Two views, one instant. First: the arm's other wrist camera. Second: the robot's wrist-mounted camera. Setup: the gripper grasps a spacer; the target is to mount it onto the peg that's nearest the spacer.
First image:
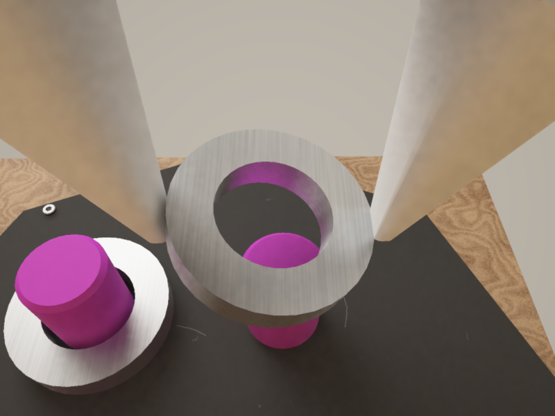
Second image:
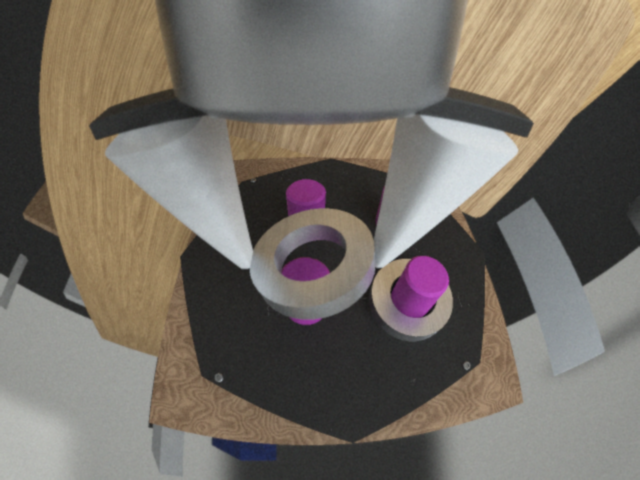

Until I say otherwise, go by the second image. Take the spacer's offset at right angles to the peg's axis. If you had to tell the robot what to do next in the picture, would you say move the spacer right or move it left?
I'd say move it left.

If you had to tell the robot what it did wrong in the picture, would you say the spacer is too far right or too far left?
I'd say it's too far right.

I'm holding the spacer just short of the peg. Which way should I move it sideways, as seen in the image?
Left.

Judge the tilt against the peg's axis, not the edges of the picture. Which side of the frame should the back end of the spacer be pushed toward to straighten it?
Right

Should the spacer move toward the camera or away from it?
away

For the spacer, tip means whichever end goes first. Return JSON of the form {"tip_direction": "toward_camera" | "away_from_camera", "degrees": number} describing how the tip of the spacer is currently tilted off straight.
{"tip_direction": "toward_camera", "degrees": 6}

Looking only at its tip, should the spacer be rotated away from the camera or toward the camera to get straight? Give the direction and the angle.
Away from the camera, 6°
